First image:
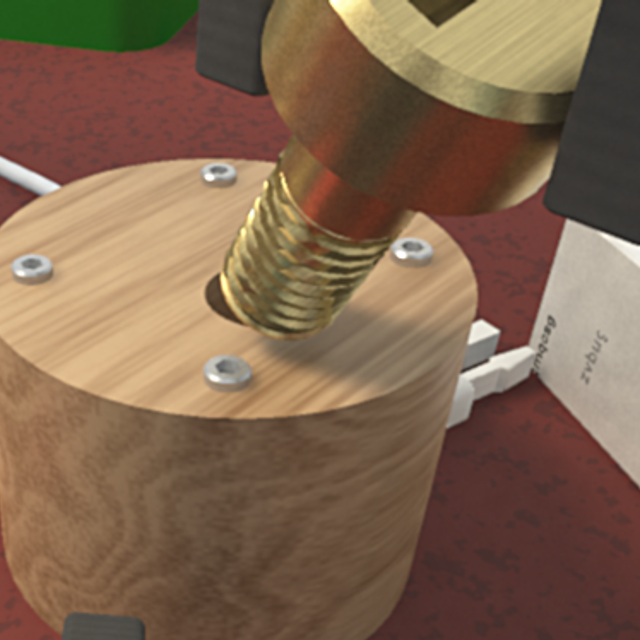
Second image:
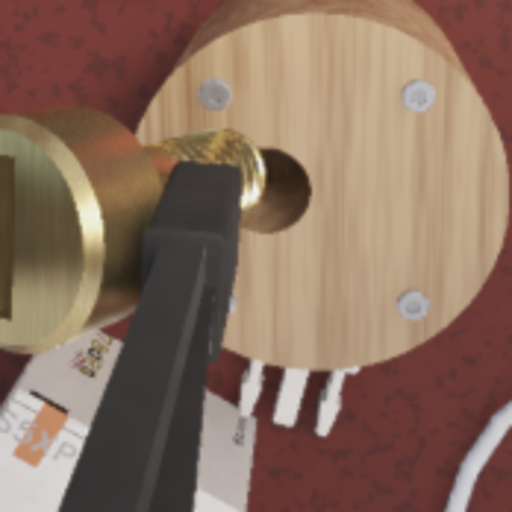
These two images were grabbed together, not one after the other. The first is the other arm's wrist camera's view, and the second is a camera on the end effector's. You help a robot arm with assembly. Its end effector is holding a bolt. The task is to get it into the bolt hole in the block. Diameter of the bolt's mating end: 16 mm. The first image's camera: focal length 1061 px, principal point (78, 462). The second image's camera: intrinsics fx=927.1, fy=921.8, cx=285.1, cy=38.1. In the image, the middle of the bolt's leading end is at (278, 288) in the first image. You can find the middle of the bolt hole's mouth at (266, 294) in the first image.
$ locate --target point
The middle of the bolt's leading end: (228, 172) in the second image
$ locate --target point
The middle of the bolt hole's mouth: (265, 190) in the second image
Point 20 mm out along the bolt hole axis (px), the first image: (280, 154)
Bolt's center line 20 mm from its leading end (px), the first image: (342, 191)
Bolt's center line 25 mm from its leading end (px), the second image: (135, 198)
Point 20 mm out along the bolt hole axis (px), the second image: (256, 238)
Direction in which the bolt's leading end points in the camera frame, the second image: [0.50, -0.03, 0.87]
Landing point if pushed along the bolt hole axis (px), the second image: (231, 160)
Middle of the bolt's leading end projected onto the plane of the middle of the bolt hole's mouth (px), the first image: (274, 329)
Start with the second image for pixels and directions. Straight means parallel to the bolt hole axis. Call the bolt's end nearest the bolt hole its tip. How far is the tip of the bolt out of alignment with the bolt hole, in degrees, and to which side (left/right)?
29 degrees, right
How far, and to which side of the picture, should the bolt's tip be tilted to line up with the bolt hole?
29° to the left
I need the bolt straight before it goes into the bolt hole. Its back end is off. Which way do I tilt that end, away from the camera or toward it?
Away from the camera.
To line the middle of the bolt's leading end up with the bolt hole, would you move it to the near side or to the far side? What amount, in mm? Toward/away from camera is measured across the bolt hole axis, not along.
Far side, 4 mm
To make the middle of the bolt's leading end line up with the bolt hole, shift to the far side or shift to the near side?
Far side
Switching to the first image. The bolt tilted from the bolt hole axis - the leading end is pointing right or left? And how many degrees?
Left, 16 degrees
